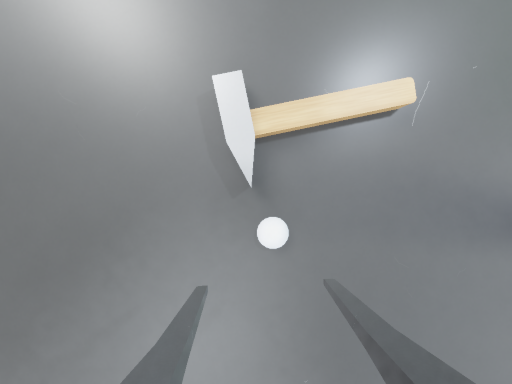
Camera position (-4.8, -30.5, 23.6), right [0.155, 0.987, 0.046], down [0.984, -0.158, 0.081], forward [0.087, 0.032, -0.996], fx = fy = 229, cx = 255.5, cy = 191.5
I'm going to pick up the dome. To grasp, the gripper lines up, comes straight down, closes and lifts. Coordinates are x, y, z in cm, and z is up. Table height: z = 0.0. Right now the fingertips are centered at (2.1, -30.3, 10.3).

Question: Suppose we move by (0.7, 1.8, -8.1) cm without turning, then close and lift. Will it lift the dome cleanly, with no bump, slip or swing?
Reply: No
